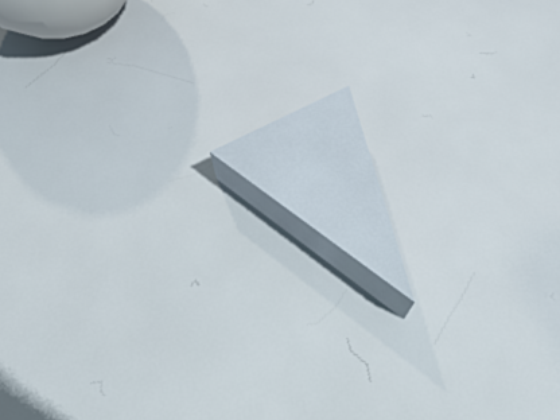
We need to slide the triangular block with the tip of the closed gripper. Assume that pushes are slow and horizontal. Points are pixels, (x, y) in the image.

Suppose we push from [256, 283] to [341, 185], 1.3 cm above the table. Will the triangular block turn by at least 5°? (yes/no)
yes
